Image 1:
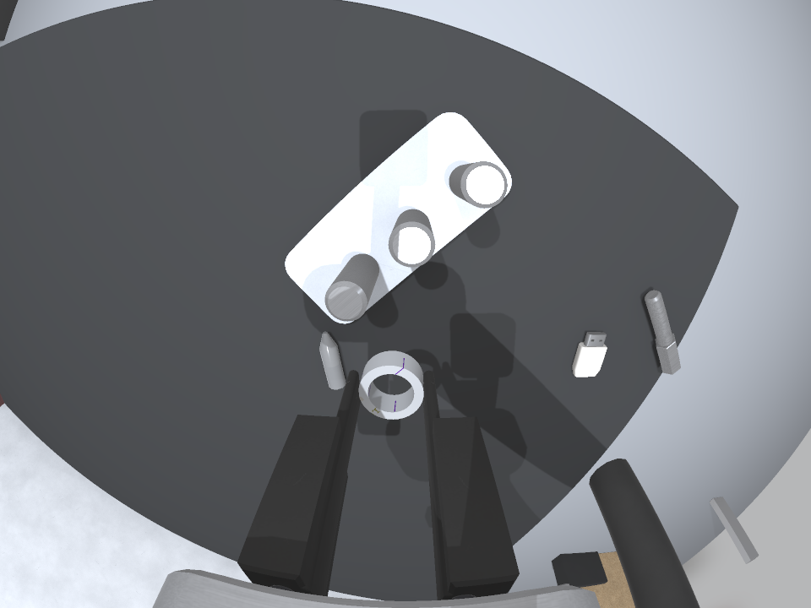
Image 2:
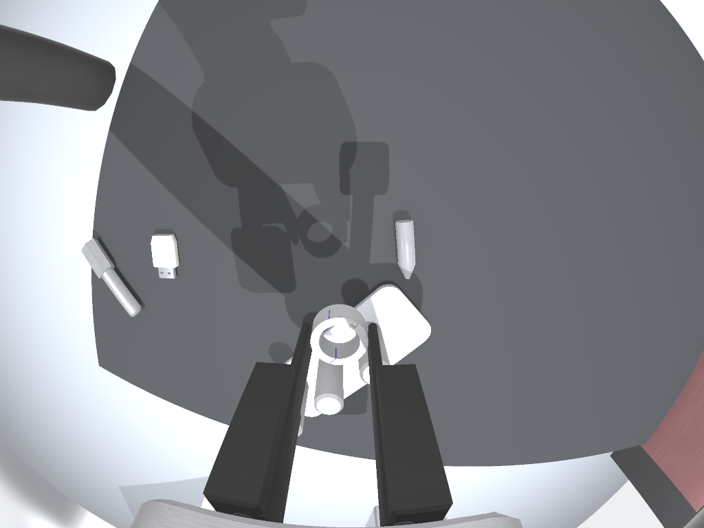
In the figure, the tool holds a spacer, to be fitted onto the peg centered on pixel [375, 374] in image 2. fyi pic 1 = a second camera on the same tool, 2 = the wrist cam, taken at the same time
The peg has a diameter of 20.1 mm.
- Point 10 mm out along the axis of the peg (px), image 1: [340, 312]
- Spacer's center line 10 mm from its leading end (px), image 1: [391, 388]
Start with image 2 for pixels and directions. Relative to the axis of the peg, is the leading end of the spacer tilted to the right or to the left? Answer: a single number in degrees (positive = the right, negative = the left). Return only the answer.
0.3
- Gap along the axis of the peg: 0.5 cm
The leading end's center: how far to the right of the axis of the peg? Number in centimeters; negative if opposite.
-1.8
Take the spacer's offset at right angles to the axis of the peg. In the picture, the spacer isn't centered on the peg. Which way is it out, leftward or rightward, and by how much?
Leftward, 18 mm
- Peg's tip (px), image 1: [344, 303]
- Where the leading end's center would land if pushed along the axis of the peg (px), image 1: [393, 372]
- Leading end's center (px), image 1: [393, 377]
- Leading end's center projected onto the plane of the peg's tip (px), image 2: [339, 323]
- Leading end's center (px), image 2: [339, 327]
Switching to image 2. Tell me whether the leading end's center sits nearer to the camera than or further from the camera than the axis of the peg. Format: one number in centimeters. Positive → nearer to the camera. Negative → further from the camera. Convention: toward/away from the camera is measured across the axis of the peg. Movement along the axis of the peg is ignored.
3.8
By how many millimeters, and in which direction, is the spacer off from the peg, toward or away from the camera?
38 mm toward the camera
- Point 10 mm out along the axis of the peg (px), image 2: [377, 384]
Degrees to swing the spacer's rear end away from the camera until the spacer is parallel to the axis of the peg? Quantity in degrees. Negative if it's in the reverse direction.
-3.8
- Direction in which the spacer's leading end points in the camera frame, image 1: [0.03, -0.31, 0.95]
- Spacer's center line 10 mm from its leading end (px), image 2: [339, 337]
